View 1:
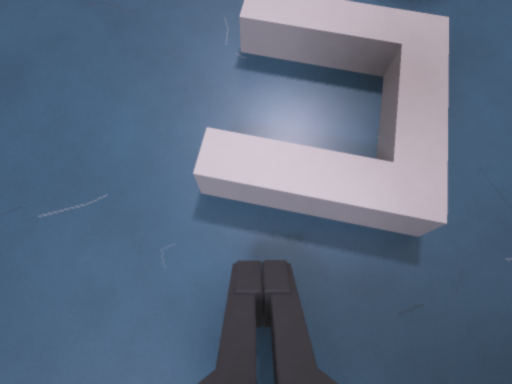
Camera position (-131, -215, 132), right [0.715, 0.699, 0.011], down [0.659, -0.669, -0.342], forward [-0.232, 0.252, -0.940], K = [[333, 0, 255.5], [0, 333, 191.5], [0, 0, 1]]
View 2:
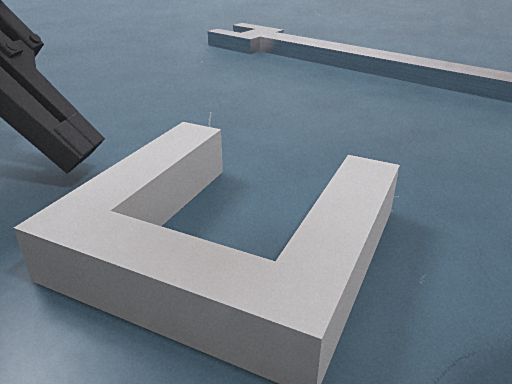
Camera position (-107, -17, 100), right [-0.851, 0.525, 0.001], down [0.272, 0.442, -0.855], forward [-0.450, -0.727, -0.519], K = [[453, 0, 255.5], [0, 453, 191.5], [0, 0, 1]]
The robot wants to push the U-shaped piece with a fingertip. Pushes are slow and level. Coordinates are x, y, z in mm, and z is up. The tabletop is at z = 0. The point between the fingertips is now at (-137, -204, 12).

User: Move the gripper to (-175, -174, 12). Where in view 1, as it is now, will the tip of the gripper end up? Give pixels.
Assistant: (247, 154)

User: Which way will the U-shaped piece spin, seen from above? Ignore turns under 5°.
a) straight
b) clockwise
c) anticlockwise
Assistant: b

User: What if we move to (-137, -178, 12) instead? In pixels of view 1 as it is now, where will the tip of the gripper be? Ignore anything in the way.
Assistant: (310, 225)

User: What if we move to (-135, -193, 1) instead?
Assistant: (284, 263)
